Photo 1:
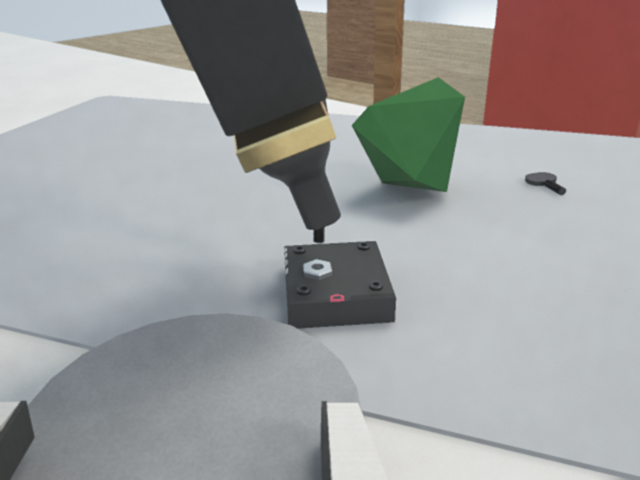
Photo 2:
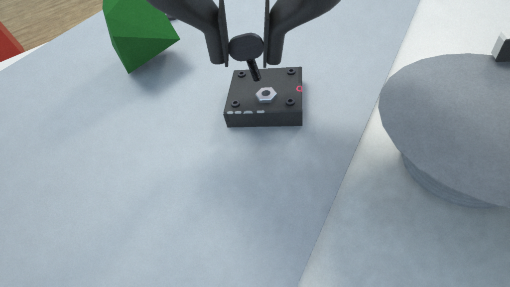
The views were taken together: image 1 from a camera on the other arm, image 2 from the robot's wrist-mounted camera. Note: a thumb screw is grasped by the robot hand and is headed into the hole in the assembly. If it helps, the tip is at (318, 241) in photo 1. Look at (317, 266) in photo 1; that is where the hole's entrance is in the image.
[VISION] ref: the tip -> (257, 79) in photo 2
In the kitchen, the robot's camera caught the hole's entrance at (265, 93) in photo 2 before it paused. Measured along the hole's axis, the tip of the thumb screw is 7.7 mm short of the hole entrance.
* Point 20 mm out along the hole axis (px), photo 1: (316, 212)
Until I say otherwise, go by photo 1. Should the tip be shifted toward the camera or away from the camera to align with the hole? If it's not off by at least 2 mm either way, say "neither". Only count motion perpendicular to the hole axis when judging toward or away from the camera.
Toward
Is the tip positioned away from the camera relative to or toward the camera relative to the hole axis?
Away
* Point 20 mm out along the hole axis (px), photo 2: (260, 56)
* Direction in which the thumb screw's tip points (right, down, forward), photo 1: [-0.01, 0.95, 0.31]
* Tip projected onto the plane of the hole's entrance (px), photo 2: (259, 92)
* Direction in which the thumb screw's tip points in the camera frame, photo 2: [0.30, 0.65, 0.70]
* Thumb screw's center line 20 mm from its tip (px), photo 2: (243, 39)
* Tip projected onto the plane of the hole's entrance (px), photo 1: (319, 261)
